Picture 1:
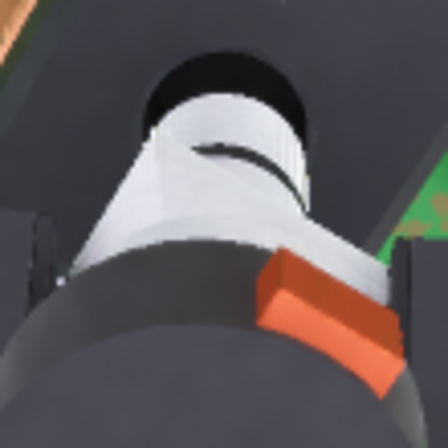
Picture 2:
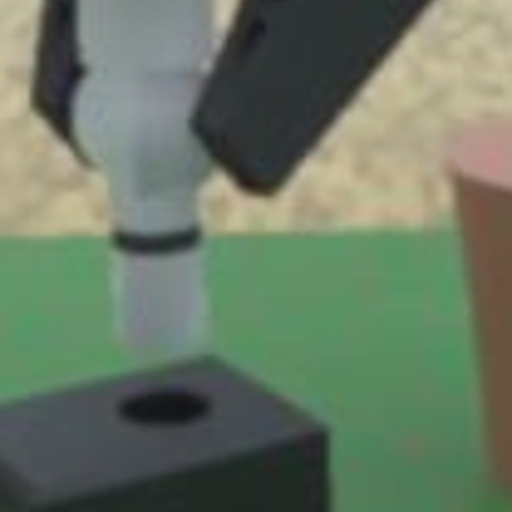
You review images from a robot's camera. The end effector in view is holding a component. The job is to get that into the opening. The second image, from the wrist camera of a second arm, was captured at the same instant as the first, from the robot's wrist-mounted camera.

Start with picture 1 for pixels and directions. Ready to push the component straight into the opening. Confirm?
Yes. It's lined up and straight, so push it straight in.
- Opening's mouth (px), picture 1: (224, 136)
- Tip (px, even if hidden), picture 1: (222, 174)
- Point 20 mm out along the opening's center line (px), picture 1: (216, 238)
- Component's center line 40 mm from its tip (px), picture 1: (203, 441)
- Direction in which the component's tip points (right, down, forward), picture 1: [0.04, -0.42, 0.91]
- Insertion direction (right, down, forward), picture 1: [0.04, -0.42, 0.91]
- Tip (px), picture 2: (160, 336)
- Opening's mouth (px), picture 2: (164, 406)
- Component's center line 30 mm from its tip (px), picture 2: (148, 63)
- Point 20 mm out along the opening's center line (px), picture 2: (156, 230)
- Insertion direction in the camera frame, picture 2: [0.02, 0.98, 0.19]
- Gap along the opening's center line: 8 mm
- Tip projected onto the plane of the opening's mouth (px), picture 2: (164, 405)
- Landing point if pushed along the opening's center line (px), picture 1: (225, 136)
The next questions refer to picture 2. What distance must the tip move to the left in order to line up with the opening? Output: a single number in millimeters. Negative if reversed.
0
